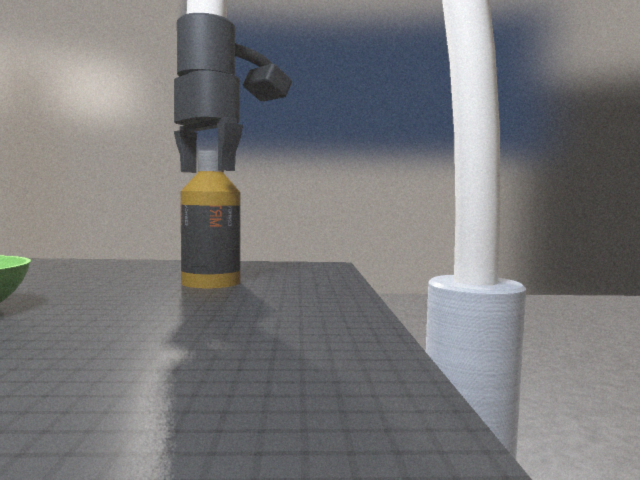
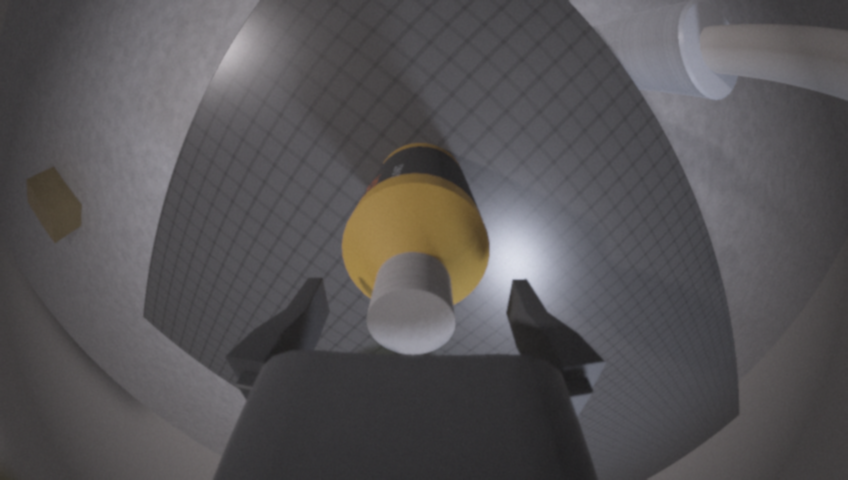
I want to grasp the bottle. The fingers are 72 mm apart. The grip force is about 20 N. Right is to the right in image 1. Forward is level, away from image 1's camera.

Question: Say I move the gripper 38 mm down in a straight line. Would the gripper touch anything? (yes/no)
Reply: yes
